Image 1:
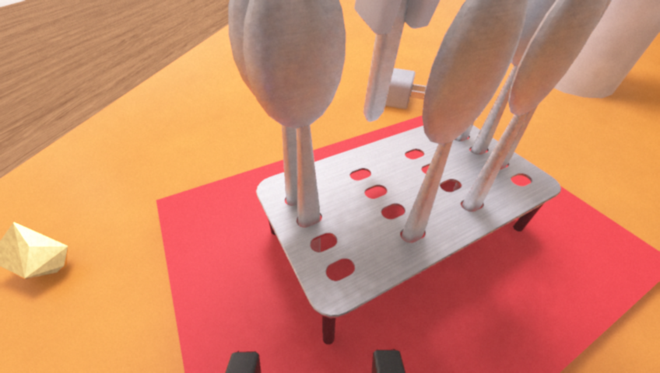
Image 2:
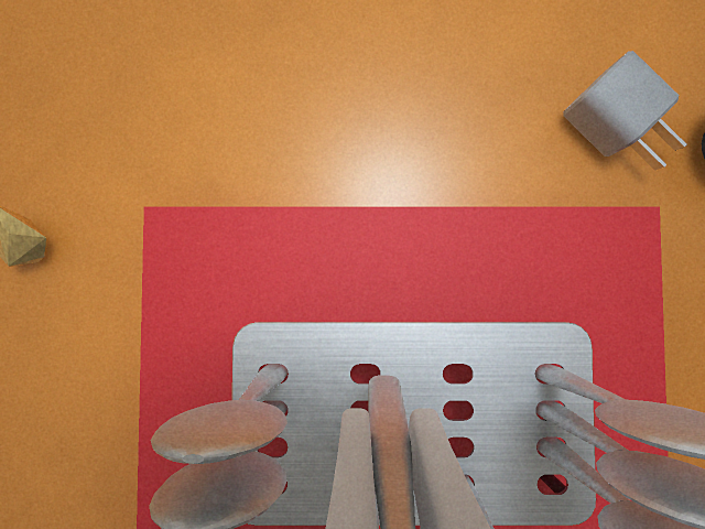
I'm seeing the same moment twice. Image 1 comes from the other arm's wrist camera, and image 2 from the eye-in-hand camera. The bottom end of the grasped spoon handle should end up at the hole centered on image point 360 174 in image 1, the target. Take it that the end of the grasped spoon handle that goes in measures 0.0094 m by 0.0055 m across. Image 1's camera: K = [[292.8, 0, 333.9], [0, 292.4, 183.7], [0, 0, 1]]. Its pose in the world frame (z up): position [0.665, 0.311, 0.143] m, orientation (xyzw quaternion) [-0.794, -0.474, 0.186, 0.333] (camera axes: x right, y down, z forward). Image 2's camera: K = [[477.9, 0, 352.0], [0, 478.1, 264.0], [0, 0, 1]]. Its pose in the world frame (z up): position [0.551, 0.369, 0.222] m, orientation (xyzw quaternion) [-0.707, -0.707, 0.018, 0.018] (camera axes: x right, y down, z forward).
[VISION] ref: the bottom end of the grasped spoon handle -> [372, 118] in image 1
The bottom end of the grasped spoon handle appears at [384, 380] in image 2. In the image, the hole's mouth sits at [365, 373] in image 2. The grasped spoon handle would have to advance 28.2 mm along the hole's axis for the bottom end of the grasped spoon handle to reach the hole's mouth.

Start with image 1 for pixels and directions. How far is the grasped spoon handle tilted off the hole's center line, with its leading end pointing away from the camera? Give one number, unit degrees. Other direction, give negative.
7
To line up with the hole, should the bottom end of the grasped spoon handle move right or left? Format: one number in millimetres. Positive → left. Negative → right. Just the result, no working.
2
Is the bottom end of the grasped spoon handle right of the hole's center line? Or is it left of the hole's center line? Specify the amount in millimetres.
2 mm right
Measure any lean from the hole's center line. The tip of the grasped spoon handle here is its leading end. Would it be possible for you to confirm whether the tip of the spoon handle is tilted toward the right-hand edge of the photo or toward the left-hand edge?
It is tilted toward the left-hand edge.
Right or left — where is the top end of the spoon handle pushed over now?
It is pushed over to the right.
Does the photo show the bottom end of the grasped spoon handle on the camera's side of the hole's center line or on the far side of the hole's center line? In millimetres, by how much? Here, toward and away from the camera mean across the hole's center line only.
5 mm to the far side
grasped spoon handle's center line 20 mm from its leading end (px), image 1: [380, 76]
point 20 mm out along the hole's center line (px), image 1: [364, 140]
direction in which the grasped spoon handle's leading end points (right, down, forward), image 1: [-0.05, 0.60, 0.80]
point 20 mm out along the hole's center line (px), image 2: [367, 384]
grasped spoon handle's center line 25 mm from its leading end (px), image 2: [387, 412]
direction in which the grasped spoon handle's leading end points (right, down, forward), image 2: [0.04, -0.08, 1.00]
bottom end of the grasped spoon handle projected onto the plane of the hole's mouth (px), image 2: [378, 365]
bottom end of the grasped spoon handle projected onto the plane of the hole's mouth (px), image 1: [365, 167]
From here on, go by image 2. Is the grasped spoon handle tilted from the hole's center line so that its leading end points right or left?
right
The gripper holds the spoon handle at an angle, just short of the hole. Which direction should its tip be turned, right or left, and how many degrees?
Left, 2 degrees
